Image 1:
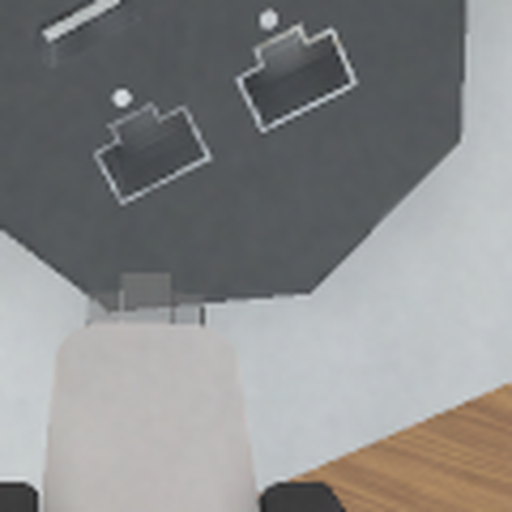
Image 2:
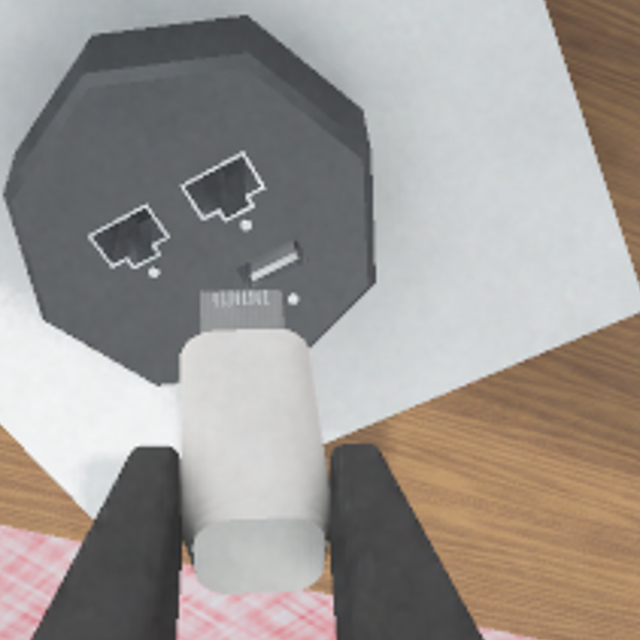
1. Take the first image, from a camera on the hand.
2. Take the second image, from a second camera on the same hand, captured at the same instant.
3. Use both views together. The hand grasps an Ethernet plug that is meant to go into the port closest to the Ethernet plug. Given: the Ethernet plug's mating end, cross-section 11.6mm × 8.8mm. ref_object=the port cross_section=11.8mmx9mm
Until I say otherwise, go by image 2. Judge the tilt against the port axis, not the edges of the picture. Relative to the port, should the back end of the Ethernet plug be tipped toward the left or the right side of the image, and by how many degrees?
Toward the left side, 1.8 degrees
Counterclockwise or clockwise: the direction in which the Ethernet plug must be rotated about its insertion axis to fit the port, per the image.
counterclockwise
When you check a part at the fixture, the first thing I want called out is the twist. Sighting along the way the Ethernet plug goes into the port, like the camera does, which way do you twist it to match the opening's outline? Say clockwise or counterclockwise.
counterclockwise
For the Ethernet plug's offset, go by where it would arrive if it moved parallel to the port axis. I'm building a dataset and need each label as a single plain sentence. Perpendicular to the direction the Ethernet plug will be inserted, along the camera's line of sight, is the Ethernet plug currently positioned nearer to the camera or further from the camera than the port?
It is positioned nearer to the camera.
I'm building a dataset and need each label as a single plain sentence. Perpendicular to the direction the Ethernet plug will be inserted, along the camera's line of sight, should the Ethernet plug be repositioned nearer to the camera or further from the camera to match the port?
It should be repositioned further from the camera.
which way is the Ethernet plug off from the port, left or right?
right
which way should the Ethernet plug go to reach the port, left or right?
left
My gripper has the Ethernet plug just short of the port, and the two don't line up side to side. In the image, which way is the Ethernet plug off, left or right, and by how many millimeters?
Right, 2.6 mm
